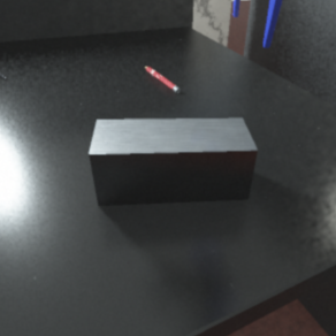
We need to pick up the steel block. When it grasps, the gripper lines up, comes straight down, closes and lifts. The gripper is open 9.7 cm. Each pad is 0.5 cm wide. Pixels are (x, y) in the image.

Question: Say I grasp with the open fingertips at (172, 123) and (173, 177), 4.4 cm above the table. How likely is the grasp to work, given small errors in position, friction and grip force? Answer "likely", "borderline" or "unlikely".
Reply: borderline
